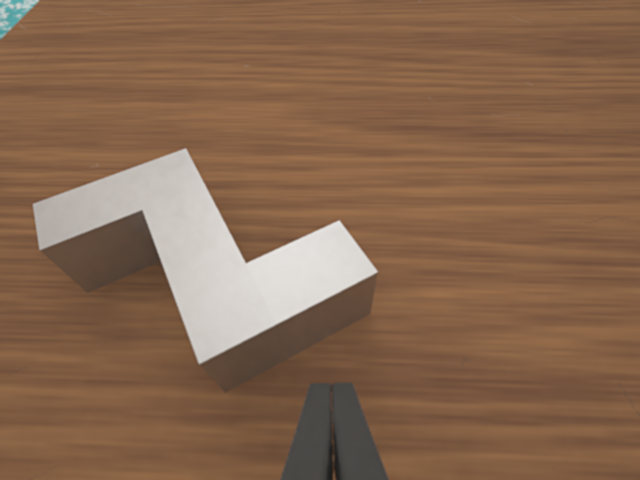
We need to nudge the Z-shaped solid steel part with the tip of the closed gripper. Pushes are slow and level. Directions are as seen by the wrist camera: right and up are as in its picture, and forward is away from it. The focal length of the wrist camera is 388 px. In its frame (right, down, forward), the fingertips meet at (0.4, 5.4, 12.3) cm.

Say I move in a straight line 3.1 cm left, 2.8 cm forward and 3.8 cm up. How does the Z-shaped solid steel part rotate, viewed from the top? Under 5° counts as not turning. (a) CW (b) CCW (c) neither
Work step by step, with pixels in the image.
The push goes from (332, 409) to (250, 281).
In the image, it goes mostly up.
The center of mass is at (203, 259).
The push's line passes right of the center of mass.
Pushing up, right of the center of mass, turns it counterclockwise.
Answer: b

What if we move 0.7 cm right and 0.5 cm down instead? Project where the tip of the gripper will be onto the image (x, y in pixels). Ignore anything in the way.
(353, 425)
